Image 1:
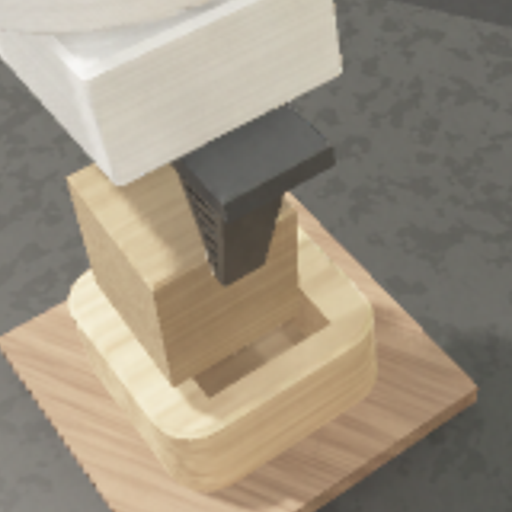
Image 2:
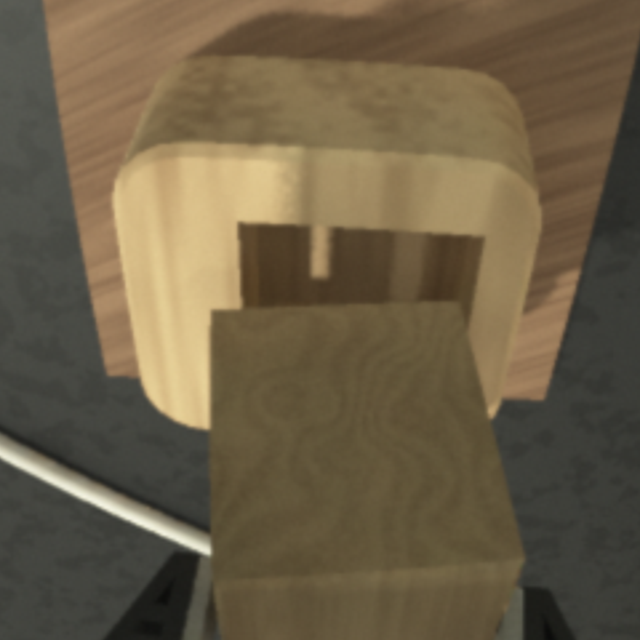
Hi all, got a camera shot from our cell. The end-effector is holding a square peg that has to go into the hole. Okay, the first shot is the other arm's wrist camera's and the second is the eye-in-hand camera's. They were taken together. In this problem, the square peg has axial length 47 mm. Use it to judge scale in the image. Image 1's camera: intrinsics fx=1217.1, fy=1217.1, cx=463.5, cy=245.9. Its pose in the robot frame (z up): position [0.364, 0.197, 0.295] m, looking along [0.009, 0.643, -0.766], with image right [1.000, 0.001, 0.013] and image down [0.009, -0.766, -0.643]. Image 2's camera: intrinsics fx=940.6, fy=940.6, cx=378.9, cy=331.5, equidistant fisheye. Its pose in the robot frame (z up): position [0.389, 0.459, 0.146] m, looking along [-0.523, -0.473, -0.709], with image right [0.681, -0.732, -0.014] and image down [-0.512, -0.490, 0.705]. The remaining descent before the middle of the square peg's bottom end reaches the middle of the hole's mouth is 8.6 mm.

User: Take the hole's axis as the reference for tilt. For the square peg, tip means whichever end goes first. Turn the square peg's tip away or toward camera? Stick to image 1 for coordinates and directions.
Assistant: toward

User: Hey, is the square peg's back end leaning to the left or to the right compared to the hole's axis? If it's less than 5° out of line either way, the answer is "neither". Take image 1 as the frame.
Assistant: neither

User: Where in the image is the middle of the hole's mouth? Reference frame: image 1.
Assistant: [232, 314]

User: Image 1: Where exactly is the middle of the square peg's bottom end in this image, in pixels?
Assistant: [198, 300]

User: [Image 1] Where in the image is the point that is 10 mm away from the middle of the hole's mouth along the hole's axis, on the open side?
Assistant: [227, 291]

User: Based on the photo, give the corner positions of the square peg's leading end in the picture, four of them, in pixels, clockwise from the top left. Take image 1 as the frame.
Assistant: [101, 286], [219, 221], [294, 314], [174, 385]

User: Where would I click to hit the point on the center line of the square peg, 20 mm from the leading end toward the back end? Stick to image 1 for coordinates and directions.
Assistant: [191, 257]

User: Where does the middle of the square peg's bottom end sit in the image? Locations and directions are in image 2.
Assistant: [331, 384]

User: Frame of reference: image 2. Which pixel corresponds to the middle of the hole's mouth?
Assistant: [355, 318]

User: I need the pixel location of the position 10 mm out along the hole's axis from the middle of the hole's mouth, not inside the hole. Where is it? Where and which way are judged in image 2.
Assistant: [353, 362]

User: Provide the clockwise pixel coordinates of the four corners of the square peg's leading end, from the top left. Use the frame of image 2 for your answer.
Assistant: [216, 309], [451, 301], [427, 445], [228, 456]

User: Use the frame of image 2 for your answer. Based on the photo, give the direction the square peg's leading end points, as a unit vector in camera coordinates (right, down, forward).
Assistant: [-0.12, -0.70, 0.70]

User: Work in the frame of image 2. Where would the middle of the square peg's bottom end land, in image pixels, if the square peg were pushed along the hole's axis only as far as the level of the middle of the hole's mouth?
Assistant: [334, 346]

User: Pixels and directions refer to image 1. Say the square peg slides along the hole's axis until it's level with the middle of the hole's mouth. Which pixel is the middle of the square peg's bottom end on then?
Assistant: [203, 320]
